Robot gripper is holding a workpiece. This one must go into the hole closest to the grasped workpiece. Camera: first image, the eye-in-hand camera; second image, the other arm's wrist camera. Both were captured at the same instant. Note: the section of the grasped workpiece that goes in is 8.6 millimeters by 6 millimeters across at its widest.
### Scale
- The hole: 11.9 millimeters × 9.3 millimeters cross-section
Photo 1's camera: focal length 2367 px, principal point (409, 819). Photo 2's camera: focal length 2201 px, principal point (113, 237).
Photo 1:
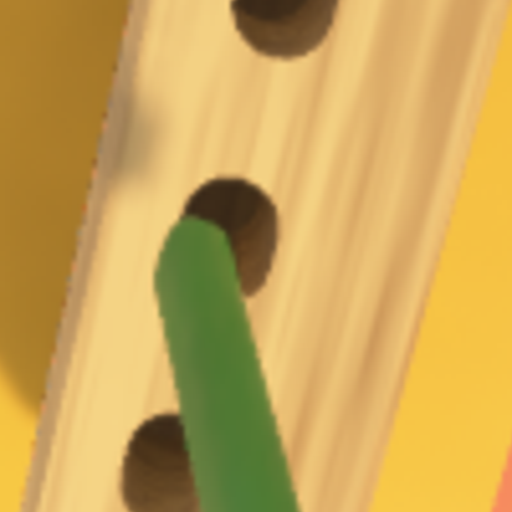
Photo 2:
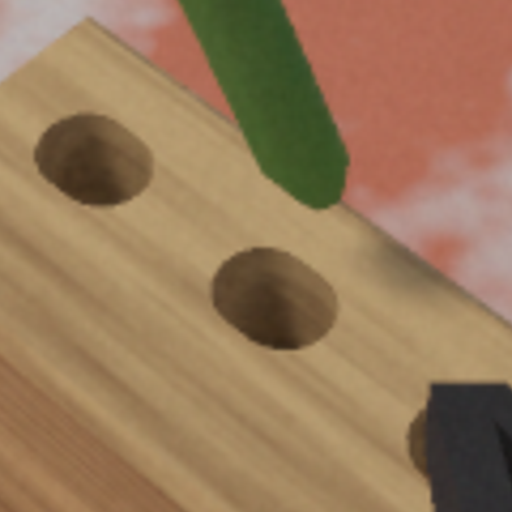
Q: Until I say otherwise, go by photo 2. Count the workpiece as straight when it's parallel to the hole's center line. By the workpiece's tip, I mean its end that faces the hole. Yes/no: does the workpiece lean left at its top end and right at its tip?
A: yes

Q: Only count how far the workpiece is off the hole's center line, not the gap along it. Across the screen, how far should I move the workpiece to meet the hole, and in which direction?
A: 3.5 mm to the left

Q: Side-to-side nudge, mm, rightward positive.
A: -3.5 mm

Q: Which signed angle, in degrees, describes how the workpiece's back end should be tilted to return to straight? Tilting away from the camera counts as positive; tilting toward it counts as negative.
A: -2.5°

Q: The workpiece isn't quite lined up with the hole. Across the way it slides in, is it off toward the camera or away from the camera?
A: away

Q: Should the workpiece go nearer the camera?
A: Yes

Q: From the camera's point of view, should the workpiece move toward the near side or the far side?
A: Toward the near side.
